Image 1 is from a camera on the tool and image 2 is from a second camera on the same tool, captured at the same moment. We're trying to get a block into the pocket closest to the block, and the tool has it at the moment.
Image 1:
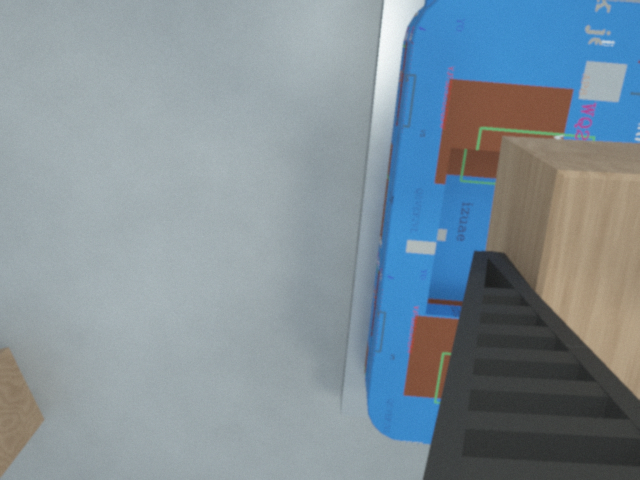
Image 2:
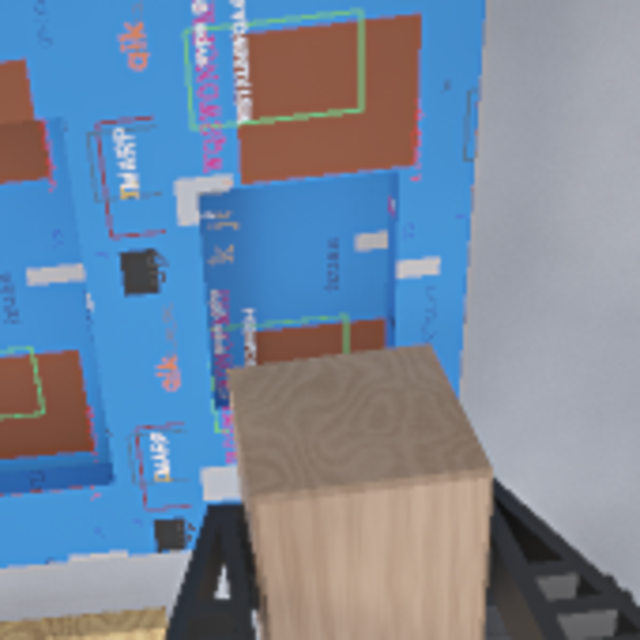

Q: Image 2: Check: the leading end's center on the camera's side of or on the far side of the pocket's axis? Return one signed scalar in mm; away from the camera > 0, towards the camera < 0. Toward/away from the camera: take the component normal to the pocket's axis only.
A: 11.1
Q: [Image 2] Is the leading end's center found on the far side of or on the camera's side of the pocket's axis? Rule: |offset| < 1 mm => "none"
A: far side
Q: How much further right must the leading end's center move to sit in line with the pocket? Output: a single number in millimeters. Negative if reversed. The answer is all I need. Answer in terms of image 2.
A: 3.4
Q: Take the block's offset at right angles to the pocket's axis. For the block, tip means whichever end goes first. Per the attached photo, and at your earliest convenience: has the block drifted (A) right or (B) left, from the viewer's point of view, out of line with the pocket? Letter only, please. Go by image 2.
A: B
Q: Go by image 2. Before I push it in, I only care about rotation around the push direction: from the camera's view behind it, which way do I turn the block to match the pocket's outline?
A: Clockwise
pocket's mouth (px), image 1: [503, 240]
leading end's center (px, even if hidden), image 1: [561, 243]
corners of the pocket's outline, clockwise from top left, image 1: [450, 147], [589, 159], [551, 324], [425, 314]
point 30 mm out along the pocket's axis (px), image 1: [539, 285]
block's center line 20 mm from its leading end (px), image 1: [602, 281]
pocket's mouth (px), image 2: [300, 298]
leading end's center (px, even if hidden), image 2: [331, 461]
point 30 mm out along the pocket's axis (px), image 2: [330, 387]
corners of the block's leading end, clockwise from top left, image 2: [231, 369], [422, 345], [421, 544], [252, 563]
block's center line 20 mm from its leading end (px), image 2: [356, 545]
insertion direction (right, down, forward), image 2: [-0.01, -0.52, 0.85]
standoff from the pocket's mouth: 34.8 mm
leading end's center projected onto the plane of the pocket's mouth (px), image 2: [298, 350]
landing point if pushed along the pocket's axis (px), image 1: [514, 199]
